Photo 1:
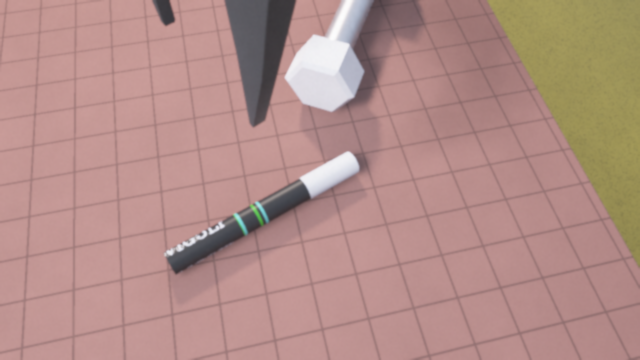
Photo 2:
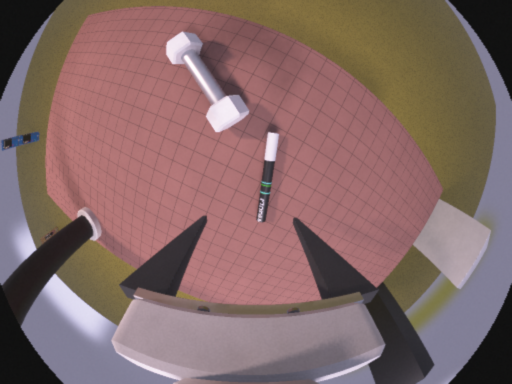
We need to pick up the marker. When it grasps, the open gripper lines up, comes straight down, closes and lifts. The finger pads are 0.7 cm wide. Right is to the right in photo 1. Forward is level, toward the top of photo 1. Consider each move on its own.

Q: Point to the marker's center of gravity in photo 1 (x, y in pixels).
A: [267, 209]

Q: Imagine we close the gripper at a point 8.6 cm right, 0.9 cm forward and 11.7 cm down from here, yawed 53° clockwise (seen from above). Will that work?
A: No

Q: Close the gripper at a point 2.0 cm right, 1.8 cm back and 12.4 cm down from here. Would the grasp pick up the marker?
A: Yes.

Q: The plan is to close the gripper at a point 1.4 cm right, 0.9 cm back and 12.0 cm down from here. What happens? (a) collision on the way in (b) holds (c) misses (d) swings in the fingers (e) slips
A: b

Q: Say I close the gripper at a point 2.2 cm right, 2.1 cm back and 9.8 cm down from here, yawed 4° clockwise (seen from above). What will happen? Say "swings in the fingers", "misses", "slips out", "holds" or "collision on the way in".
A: misses

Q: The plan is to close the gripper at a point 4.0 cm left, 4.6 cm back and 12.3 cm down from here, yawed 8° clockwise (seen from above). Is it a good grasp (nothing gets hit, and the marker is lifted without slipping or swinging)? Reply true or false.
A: true

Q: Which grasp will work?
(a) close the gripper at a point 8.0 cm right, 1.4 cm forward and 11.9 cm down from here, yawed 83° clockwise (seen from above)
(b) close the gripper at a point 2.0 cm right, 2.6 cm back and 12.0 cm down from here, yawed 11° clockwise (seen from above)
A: (b)
